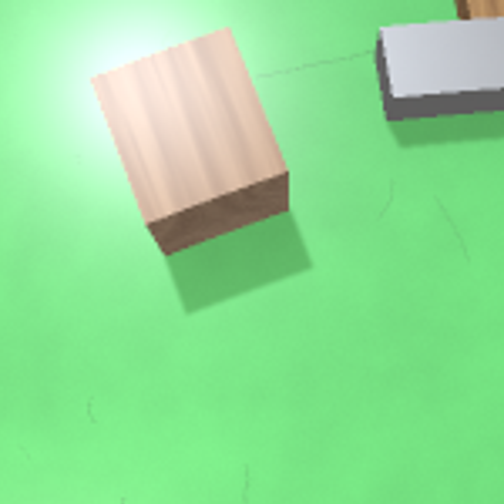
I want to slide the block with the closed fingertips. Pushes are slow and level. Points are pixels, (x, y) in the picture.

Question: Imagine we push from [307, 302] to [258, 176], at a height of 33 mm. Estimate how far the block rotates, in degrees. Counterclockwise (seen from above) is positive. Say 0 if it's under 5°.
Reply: 6

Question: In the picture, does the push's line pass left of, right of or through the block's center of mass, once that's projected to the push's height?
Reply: Right of it

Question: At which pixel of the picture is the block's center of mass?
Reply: [194, 146]

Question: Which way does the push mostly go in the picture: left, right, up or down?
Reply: up
